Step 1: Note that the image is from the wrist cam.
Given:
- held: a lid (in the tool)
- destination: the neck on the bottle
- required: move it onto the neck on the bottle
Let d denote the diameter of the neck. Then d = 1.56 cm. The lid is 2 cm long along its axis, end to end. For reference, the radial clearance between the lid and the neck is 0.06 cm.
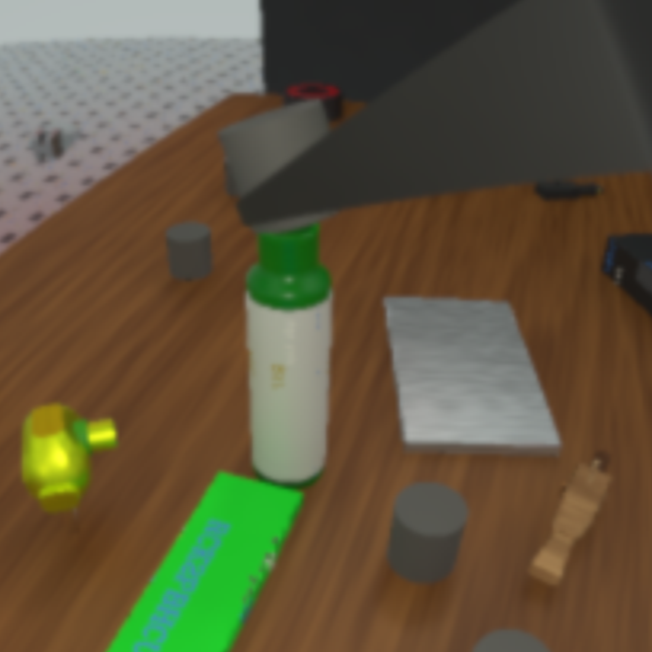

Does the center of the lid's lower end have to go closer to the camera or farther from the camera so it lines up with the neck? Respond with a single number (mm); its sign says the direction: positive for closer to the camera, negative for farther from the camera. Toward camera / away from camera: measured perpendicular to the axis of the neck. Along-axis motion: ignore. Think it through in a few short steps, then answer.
Leading end at (302, 214), neck at (288, 224)
Gap along the axis ≈ 21.9 mm
Pushed straight on, it lands at (302, 313)
Its miss has a component of 87.9 px closer to the camera
Scale that way ≈ 2.03 px/mm
Offset = 87.9 / 2.03 = 43.3 mm
Answer: -43.3
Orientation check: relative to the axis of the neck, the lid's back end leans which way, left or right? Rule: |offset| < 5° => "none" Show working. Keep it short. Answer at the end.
Leading end at (302, 214)
10 mm back along its center line: (285, 165)
If it were straight, that would be at (301, 165)
The difference has a component of 16.1 px left
At about 5.49 px/mm, that's 16.1 / 5.49 = 2.9 mm
Its back end leans asin(2.9 / 10) = 17° that way, so its leading end points right
Answer: Left
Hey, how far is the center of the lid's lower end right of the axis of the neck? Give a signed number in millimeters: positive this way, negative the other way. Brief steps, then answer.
Leading end at (302, 214), neck at (288, 224)
Gap along the axis ≈ 21.9 mm
Pushed straight on, it lands at (302, 313)
Its miss has a component of 13.2 px right
Scale that way ≈ 4.42 px/mm
Offset = 13.2 / 4.42 = 3.0 mm
Answer: 3.0
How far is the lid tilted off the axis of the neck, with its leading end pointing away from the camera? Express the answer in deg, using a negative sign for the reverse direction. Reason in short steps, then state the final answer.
If it were straight, the lid would be seen about 66° from end-on
It's seen about 77° from end-on
Its back end leans 77 - 66 = 11° farther from the camera, so its leading end points closer to the camera
Answer: -11
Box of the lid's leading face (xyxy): [252, 197, 352, 234]
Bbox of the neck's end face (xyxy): [257, 212, 319, 238]
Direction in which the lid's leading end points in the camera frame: [0.34, 0.82, 0.46]
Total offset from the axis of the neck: 43.4 mm
